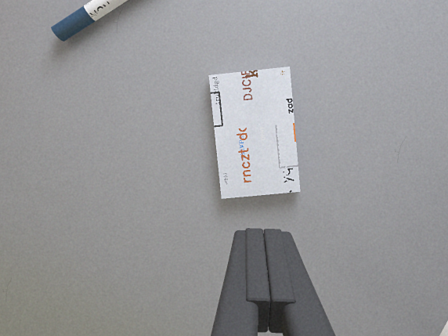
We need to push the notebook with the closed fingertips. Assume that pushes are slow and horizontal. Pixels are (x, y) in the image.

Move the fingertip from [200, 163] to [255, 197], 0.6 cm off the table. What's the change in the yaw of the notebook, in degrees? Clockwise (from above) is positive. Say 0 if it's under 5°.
-29
